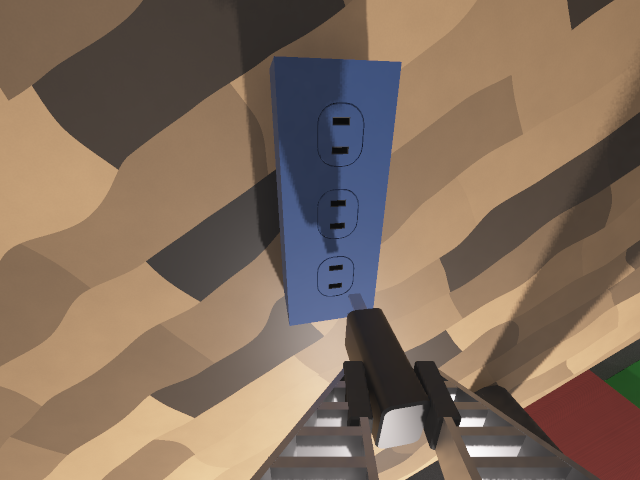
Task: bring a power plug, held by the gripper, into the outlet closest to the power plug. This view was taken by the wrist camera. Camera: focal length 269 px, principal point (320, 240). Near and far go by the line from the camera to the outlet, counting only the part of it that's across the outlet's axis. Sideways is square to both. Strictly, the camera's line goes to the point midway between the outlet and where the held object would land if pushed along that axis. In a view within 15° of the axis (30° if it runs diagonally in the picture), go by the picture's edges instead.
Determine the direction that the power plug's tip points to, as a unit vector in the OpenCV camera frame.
[-0.17, -0.47, 0.87]
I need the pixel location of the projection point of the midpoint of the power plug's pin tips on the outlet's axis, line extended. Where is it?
(346, 298)
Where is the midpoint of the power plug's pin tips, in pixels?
(353, 303)
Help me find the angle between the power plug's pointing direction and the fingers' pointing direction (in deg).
11
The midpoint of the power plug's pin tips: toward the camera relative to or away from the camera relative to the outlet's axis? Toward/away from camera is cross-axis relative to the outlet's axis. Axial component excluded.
Away
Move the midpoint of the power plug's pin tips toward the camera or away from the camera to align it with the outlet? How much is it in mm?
5.1 mm toward
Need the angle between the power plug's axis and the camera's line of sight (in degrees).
45
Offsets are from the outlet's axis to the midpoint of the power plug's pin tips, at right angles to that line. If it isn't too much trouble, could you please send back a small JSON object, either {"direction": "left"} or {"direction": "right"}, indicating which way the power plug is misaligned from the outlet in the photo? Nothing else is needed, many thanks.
{"direction": "right"}
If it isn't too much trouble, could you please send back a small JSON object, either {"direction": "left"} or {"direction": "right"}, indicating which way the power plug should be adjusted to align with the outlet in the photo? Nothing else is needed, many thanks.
{"direction": "left"}
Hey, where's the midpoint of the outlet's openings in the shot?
(335, 277)
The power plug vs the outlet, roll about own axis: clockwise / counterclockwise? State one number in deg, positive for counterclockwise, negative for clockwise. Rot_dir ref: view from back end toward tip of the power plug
0
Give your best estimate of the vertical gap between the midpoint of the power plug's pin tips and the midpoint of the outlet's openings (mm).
21.0
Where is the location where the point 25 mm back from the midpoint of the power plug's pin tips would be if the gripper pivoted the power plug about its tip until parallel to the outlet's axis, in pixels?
(370, 339)
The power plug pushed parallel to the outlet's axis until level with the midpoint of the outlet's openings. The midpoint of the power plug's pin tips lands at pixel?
(341, 281)
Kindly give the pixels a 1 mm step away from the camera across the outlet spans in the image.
1.4
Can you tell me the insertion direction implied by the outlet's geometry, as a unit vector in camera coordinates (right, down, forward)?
[-0.21, -0.43, 0.88]
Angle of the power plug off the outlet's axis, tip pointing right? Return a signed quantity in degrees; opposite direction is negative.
3
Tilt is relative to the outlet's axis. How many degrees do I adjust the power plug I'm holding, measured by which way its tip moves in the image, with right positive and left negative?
-3°
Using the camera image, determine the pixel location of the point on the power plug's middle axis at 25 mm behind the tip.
(368, 341)
